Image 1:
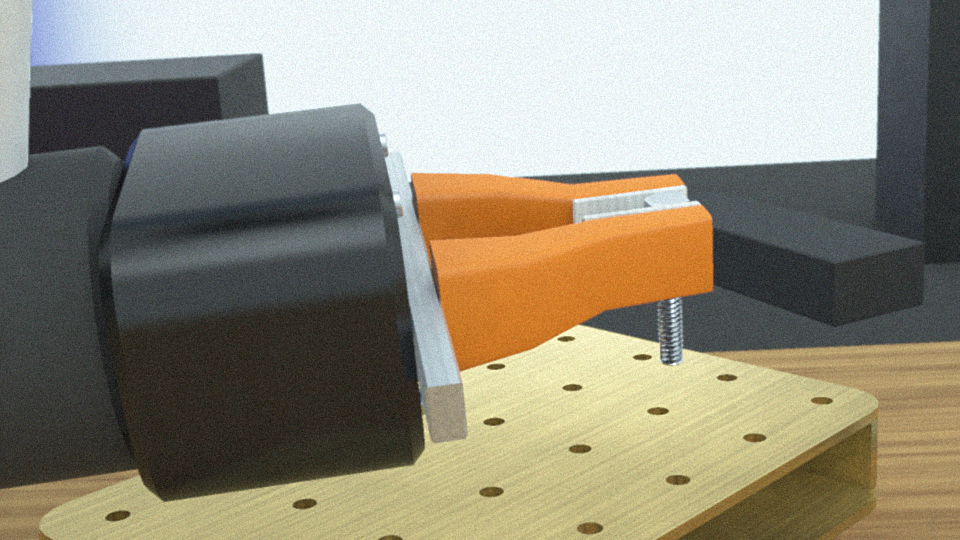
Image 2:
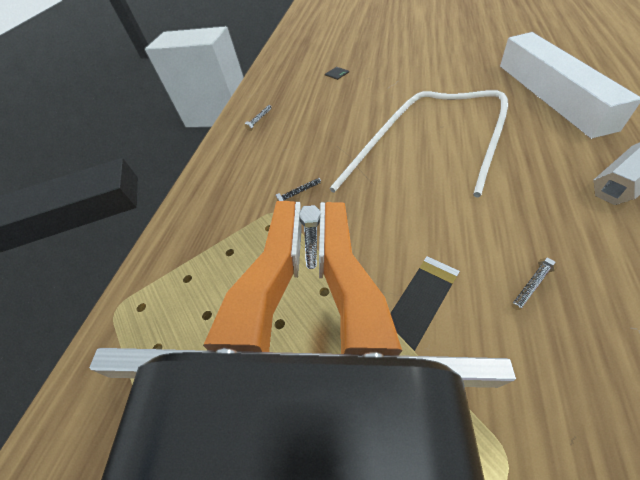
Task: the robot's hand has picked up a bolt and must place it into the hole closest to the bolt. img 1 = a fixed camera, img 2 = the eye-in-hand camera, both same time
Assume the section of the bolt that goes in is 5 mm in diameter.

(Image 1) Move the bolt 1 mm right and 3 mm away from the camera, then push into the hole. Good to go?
No. That move goes the wrong way. Swing the bolt's upper end 9° away from the camera, pivoting on its lower end. Move the bolt 1 mm right and 3 mm towards the camera. Then guide it straight in.

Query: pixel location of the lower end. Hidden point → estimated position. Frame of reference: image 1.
(671, 361)

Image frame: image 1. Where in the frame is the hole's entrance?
(677, 479)

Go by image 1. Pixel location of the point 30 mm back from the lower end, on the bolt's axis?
(667, 228)

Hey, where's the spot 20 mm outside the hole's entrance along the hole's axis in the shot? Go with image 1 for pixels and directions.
(675, 391)

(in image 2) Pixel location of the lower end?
(311, 264)

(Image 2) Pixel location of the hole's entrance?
(324, 291)

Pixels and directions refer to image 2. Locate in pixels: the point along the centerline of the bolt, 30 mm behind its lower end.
(310, 224)

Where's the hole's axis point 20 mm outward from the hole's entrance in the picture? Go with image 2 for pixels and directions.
(318, 271)

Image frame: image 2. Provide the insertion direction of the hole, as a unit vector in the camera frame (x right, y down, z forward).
[0.14, 0.61, 0.78]

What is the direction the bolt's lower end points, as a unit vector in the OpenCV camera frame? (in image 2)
[-0.01, 0.57, 0.82]

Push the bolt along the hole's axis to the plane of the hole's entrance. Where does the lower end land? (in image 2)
(319, 292)

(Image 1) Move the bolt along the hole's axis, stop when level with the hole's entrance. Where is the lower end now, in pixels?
(674, 474)
